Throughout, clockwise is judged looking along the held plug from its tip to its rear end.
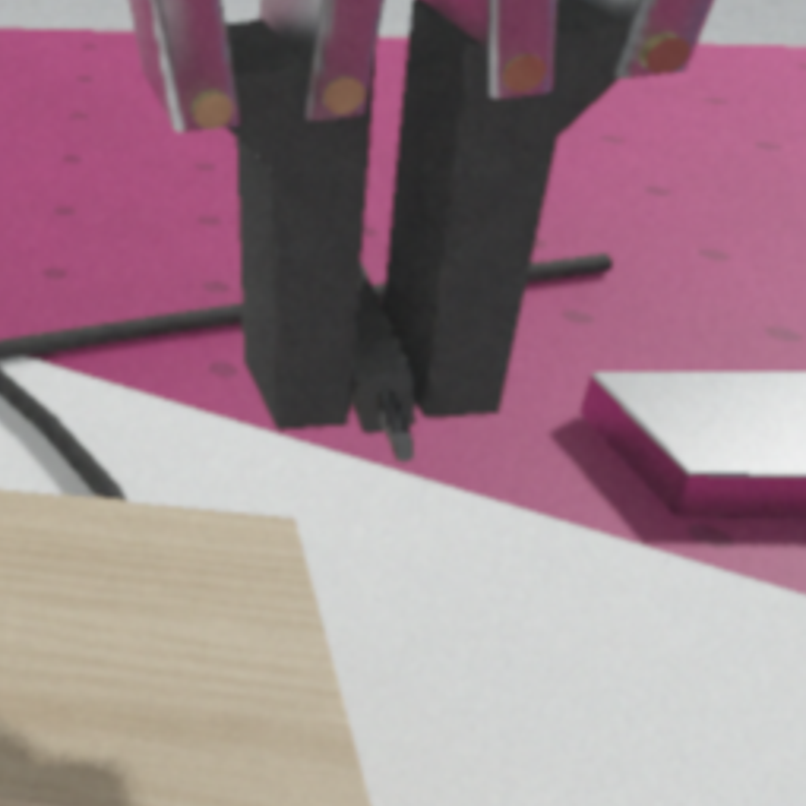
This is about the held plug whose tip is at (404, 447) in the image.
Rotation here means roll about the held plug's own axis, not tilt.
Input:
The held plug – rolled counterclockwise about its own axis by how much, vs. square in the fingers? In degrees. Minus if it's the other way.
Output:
14
